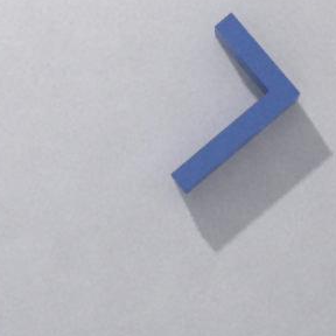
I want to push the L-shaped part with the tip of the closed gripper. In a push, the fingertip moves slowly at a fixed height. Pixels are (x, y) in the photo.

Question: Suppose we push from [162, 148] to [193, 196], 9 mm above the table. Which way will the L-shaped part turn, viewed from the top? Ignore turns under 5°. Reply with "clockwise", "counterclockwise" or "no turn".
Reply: counterclockwise
